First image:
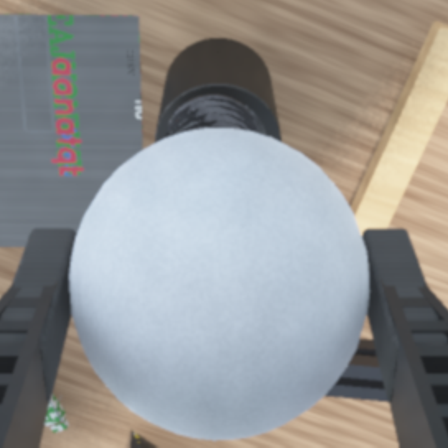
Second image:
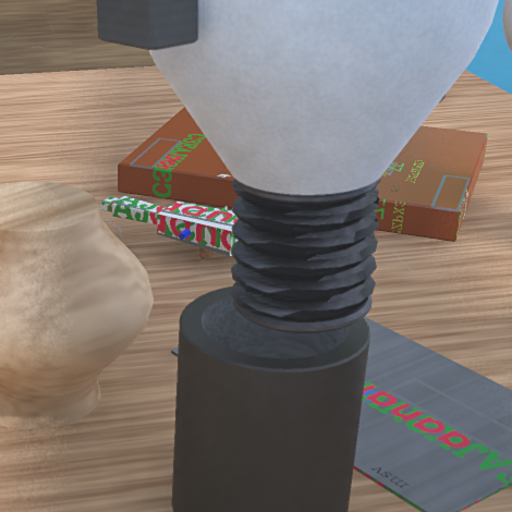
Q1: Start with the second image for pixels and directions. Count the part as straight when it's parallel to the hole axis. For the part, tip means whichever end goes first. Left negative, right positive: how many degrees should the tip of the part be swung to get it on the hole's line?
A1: -3.2°
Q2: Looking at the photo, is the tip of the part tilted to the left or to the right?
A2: To the right.
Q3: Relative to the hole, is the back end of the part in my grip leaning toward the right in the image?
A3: No
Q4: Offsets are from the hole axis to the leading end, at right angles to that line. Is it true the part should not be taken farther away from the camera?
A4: No
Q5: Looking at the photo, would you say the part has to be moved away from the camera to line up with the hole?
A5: Yes
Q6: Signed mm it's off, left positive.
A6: -4.7 mm
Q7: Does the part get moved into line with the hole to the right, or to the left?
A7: left
